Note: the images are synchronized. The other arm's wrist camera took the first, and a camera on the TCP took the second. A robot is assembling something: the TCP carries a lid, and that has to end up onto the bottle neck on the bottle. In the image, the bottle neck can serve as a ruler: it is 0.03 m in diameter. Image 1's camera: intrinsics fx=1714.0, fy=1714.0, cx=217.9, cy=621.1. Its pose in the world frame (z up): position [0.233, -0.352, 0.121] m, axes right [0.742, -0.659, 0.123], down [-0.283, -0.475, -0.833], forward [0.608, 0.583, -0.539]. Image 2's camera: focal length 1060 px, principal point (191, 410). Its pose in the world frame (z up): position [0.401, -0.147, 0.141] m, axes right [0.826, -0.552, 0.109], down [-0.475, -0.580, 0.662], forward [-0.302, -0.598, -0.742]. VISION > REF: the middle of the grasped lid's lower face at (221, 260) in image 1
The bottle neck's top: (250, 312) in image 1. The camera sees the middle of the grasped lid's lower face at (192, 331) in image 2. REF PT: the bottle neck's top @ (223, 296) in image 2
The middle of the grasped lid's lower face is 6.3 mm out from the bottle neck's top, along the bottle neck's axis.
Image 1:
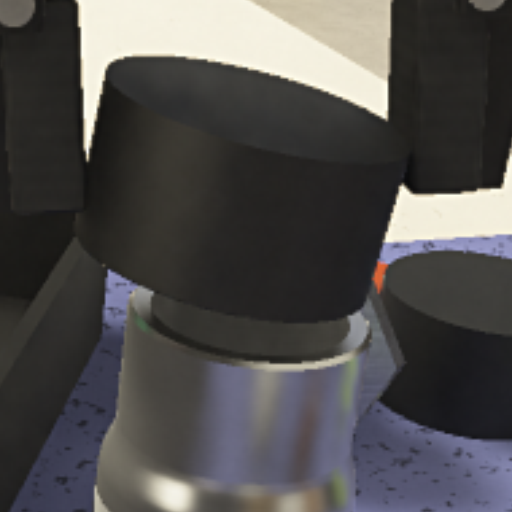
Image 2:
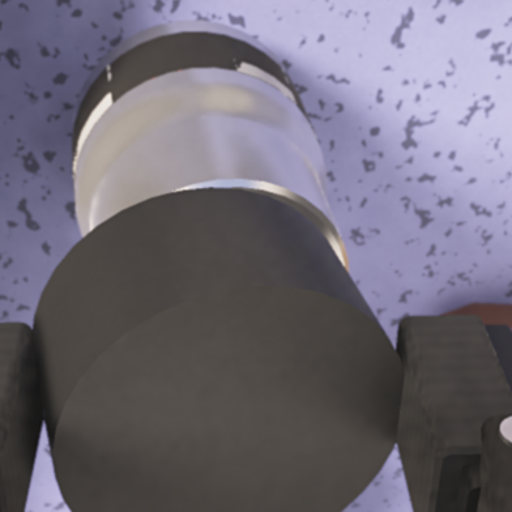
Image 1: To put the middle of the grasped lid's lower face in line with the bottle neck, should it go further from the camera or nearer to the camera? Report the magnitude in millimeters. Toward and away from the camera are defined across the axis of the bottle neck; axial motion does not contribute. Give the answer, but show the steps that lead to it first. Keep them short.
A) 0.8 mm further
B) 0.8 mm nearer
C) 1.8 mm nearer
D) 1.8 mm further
Image 1: leading end at (221, 260), bottle neck at (250, 312)
Image 2: leading end at (192, 331), bottle neck at (223, 296)
Let g be the gap along the axis, d the offset away from image 1's camera, and s the offset to the right in image 1
s ≈ -4.3 mm
In image 1 it looks 5.5 mm out along the axis: 0.92 g + 0.38 d = 5.5
In image 2 it looks 3.0 mm out along the axis: 0.59 g - 0.74 d + 0.31 s = 3.0
Solving: g = 6.3 mm, d = -0.8 mm
Final answer: A
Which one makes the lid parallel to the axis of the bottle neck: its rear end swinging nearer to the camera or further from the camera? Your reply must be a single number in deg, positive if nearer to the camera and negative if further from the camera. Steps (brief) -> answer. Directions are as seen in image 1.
If it were straight, the lid would be seen about 69° from end-on
It's seen about 72° from end-on
Its rear end leans 72 - 69 = 3° further from the camera, so its leading end points nearer to the camera
Final answer: +3
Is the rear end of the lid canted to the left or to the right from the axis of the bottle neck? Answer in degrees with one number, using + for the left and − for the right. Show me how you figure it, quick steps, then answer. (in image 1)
Leading end at (221, 260)
10 mm back along its center line: (241, 180)
If it were straight, that would be at (232, 179)
The difference has a component of 9.4 px to the right
At about 8.59 px/mm, that's 9.4 / 8.59 = 1.1 mm
Its rear end leans asin(1.1 / 10) = 6° that way, so its leading end points to the left
Final answer: -6
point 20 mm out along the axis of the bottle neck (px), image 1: (273, 151)
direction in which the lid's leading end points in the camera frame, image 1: [-0.23, 0.84, 0.49]
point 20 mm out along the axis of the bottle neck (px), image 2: (249, 409)
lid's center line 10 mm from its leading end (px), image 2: (213, 385)
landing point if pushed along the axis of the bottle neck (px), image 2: (186, 298)
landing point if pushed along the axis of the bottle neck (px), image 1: (215, 310)
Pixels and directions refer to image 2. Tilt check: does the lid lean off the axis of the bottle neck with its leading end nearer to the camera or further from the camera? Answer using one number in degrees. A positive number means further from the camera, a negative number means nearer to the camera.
0
